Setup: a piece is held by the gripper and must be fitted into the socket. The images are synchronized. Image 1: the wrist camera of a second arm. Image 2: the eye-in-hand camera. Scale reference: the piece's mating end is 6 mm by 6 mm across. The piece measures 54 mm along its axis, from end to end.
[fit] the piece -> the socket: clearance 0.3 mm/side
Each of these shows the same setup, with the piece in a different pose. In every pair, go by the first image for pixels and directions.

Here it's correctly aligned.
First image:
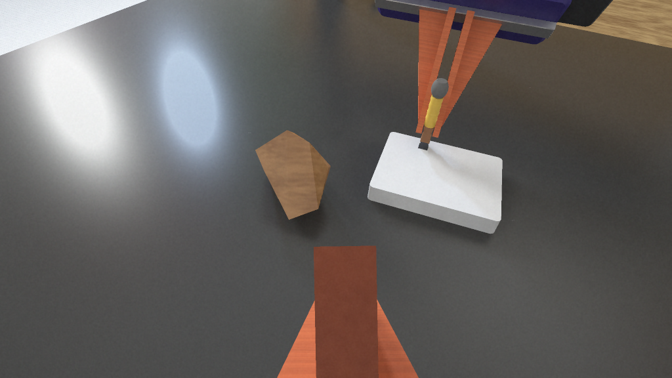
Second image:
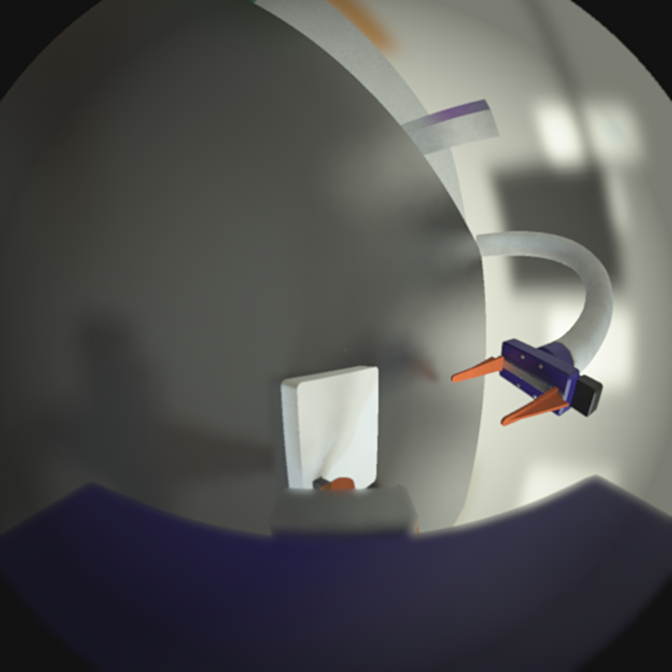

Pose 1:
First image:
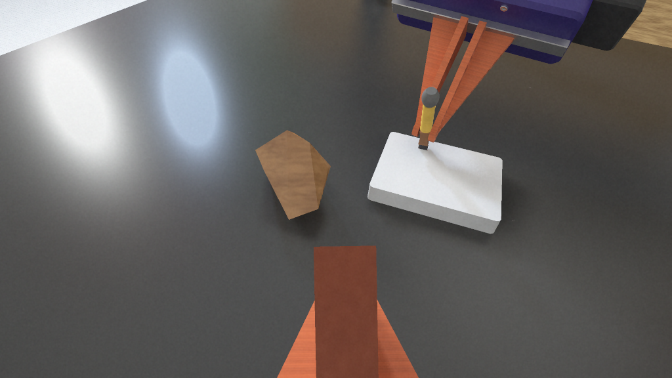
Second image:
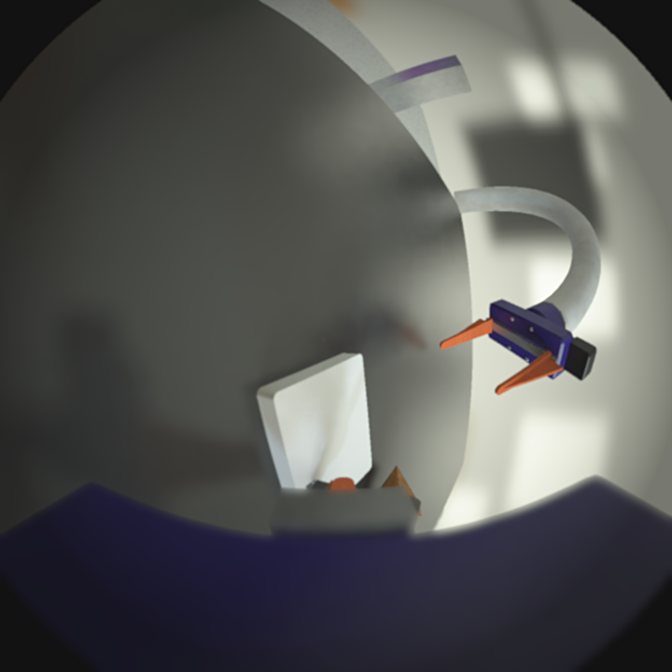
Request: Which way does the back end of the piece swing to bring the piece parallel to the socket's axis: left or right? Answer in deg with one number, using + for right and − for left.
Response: 4.9

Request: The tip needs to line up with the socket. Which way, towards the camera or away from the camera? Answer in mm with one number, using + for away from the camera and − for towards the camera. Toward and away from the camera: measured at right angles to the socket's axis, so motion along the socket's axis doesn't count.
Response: 1

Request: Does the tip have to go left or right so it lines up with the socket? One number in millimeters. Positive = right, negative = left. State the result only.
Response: 0

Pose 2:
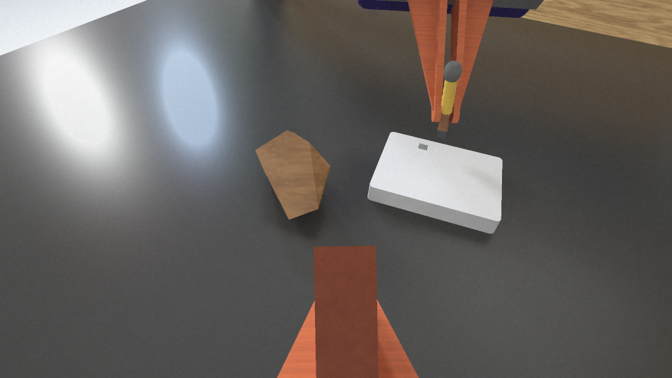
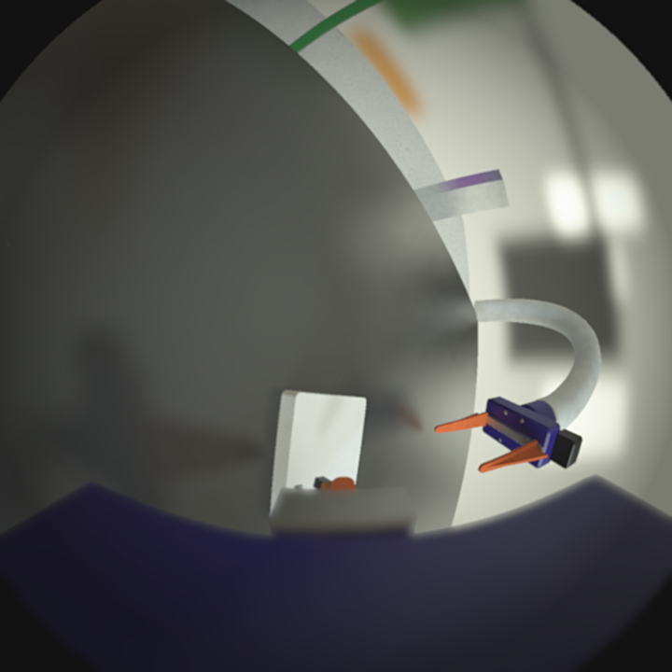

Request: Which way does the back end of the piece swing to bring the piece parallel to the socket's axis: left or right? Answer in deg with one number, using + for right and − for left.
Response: 6.4

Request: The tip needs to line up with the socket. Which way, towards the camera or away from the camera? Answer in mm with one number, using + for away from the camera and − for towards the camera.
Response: 0

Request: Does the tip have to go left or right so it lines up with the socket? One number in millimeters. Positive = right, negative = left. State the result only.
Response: -10
